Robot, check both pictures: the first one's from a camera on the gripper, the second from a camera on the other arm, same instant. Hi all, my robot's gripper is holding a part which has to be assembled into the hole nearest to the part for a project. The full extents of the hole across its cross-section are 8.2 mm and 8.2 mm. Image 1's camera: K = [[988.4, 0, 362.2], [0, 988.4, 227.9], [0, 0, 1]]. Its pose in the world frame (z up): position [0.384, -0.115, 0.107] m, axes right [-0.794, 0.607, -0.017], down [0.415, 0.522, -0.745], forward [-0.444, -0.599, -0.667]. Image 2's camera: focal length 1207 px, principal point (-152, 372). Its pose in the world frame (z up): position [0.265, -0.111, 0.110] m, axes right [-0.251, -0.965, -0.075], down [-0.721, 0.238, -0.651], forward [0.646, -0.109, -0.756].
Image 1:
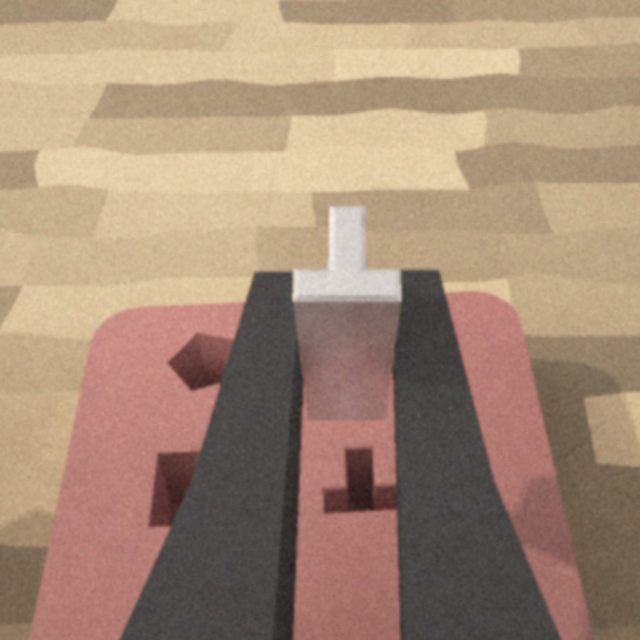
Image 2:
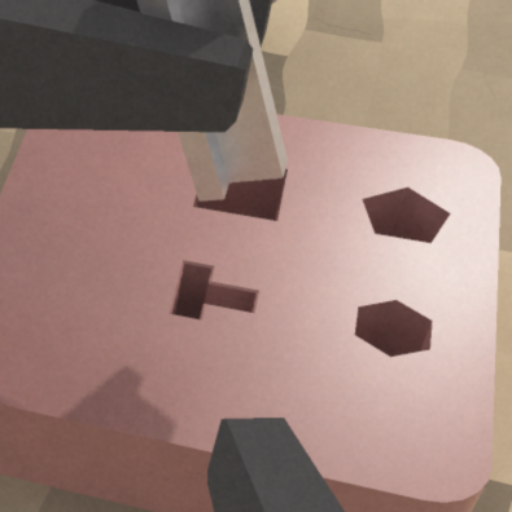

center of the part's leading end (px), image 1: (347, 384)
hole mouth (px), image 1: (360, 478)
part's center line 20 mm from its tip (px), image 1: (347, 308)
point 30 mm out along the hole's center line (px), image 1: (354, 289)
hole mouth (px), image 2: (216, 294)
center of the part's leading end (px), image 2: (246, 175)
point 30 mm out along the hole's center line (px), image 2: (267, 64)
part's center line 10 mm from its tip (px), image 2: (224, 93)
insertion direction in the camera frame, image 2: [0.07, 0.65, 0.76]
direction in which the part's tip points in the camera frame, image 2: [0.41, 0.67, 0.61]
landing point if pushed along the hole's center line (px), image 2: (220, 287)
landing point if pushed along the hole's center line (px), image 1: (350, 476)
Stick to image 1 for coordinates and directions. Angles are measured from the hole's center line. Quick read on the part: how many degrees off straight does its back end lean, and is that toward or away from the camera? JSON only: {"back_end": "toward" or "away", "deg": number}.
{"back_end": "toward", "deg": 21.2}
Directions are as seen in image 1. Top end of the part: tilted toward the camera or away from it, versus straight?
Toward
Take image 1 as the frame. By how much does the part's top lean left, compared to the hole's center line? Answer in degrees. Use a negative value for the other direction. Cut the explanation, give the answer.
-1.0
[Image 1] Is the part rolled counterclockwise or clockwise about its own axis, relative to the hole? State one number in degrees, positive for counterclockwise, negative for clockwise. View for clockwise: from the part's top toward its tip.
-2.8
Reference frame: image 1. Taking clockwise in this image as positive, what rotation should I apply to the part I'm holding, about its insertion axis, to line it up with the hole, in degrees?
-2.8°
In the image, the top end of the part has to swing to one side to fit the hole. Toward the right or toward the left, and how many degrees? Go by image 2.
Toward the right, 21.2°
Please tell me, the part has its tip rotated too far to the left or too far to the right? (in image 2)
Too far to the right.
